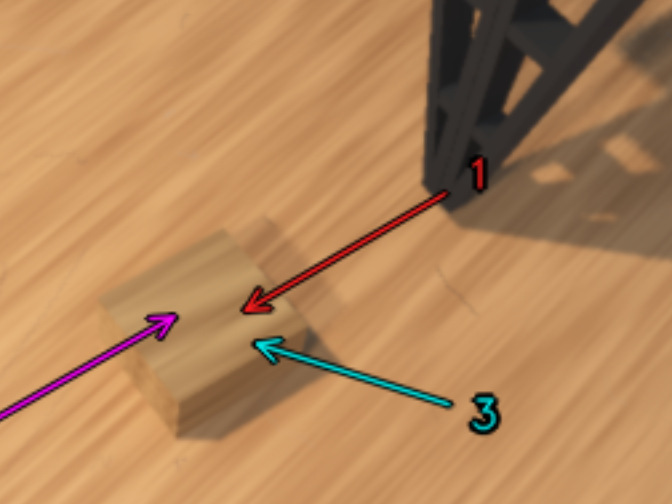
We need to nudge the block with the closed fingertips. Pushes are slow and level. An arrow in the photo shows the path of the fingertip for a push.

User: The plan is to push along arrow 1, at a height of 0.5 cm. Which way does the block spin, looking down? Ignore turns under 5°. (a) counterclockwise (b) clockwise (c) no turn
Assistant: c
